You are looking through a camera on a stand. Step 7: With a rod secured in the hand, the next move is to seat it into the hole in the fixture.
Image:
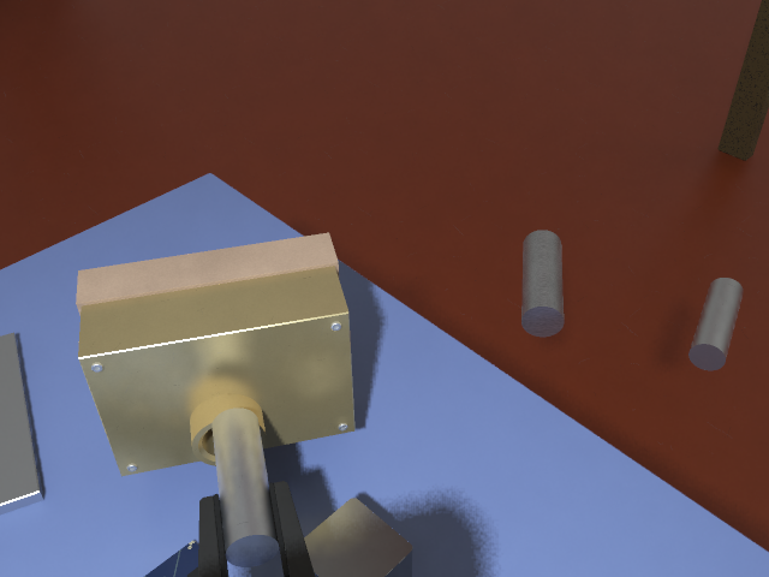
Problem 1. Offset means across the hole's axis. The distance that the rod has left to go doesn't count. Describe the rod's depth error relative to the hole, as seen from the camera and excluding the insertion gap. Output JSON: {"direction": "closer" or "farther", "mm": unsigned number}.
{"direction": "closer", "mm": 11.3}
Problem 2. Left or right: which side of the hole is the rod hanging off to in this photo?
right
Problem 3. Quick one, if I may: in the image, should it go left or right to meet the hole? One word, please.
left
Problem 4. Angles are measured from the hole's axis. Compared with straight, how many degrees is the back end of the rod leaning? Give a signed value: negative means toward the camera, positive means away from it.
-2°
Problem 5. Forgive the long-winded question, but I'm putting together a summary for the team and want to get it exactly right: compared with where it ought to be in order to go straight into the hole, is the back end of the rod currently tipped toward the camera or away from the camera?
Toward
